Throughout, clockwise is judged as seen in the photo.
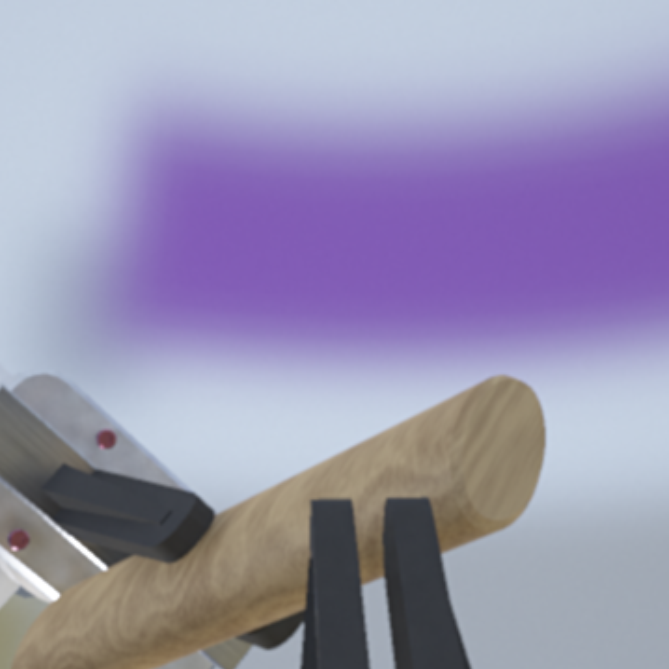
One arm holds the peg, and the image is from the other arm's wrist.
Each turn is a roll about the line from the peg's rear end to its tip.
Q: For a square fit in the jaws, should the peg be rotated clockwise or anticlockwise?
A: Anticlockwise
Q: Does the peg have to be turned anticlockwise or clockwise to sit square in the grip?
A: Anticlockwise
